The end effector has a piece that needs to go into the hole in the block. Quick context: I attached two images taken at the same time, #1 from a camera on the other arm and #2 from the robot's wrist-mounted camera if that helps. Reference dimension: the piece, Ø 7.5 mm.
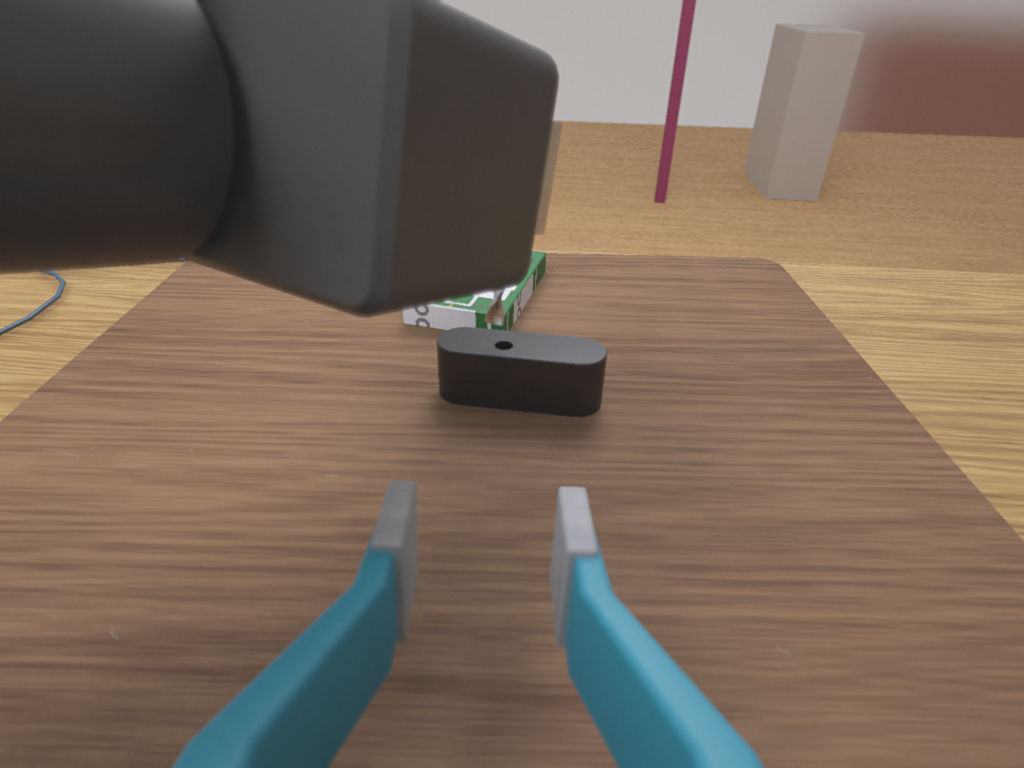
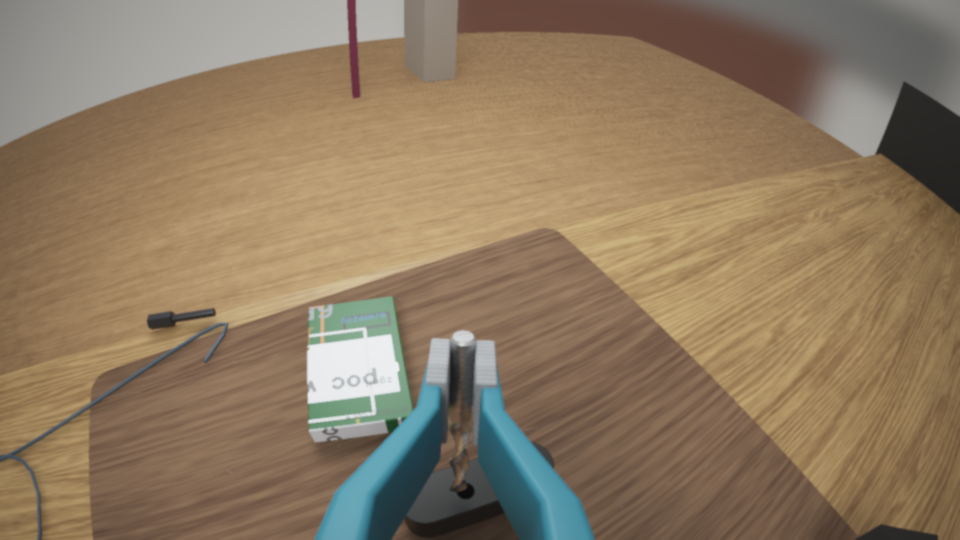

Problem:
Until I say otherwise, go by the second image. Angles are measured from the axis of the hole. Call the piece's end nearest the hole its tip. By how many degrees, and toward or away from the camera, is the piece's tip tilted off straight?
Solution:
15 degrees, toward the camera.

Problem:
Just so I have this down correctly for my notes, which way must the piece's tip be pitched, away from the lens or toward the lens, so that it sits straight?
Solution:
Away

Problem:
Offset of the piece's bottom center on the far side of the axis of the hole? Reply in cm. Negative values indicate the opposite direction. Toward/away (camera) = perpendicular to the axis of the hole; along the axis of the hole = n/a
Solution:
-0.27

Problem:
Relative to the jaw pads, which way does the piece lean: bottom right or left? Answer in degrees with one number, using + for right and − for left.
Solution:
0
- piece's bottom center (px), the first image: x=493, y=323
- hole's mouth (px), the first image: x=503, y=345
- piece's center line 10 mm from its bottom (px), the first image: x=497, y=299
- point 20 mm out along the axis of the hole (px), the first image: x=504, y=301
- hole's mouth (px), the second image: x=465, y=491
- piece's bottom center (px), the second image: x=458, y=488
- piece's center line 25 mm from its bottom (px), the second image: x=459, y=449
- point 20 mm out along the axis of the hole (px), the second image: x=466, y=474
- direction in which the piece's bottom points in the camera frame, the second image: [-0.05, 0.90, 0.44]
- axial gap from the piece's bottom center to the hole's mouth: 1.06 cm
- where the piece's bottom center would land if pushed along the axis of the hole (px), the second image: x=457, y=496
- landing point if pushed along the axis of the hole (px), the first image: x=493, y=346

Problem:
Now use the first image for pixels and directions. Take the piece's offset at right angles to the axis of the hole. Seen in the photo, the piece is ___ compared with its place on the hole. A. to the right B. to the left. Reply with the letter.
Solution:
B

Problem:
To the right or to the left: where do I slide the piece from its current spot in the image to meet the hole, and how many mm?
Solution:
To the right, 4.1 mm
